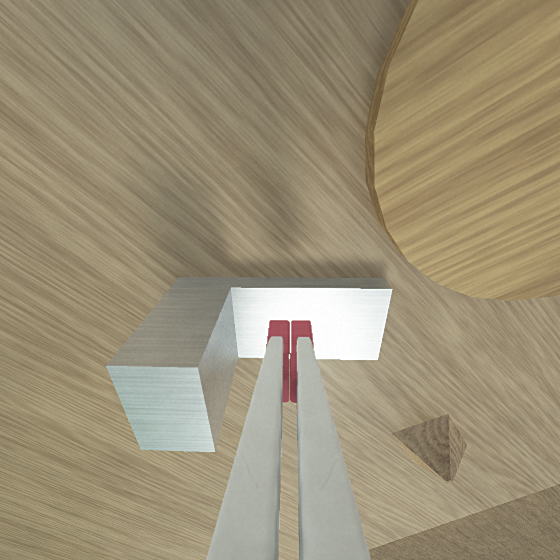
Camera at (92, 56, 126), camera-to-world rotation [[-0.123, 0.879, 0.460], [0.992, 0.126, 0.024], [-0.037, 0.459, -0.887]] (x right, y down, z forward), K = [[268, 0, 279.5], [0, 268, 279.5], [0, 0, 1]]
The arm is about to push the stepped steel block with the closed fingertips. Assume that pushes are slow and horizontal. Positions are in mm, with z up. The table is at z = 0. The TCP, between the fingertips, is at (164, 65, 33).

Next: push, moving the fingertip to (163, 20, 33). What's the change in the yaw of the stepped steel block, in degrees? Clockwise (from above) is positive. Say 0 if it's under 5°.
-22
